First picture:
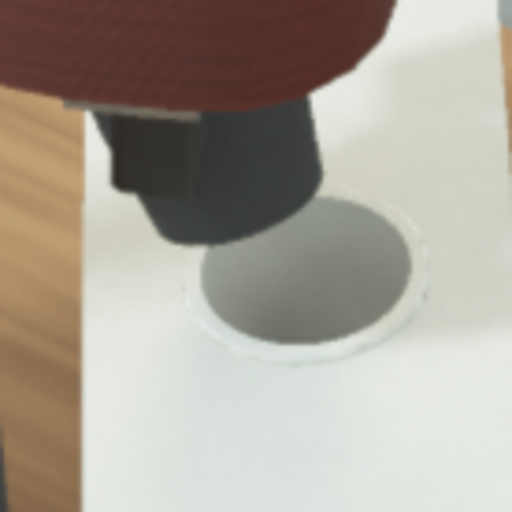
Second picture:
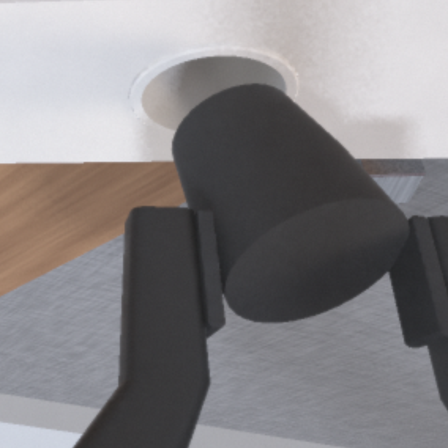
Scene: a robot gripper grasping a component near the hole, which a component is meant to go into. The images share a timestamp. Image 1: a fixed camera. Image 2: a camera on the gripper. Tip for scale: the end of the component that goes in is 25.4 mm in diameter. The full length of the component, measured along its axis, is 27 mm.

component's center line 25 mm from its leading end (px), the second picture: [310, 255]
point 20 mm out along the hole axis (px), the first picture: [292, 149]
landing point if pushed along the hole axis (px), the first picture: [247, 268]

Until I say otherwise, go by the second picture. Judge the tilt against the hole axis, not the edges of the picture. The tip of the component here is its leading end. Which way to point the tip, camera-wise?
Toward the camera.

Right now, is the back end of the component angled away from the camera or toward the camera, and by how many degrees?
Toward the camera, 10 degrees
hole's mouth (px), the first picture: [305, 269]
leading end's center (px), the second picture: [232, 133]
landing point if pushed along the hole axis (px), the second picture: [223, 75]
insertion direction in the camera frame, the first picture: [0.04, 0.67, 0.74]
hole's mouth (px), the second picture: [212, 97]

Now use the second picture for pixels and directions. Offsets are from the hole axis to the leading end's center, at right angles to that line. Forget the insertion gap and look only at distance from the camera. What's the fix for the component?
Move it away from the camera.

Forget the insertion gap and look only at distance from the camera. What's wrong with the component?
Too close to the camera.

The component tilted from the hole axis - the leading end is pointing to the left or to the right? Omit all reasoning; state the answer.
left

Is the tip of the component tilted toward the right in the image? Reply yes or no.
no
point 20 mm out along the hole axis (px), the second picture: [228, 197]
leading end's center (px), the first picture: [238, 198]
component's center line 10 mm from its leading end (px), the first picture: [212, 126]

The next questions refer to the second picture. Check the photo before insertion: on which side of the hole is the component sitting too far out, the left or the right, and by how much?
The right, 2 mm

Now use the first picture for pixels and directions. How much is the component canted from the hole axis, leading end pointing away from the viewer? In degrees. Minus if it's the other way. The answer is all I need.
-16

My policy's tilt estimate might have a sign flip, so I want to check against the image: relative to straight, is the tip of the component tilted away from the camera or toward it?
The tip is tilted toward the camera.
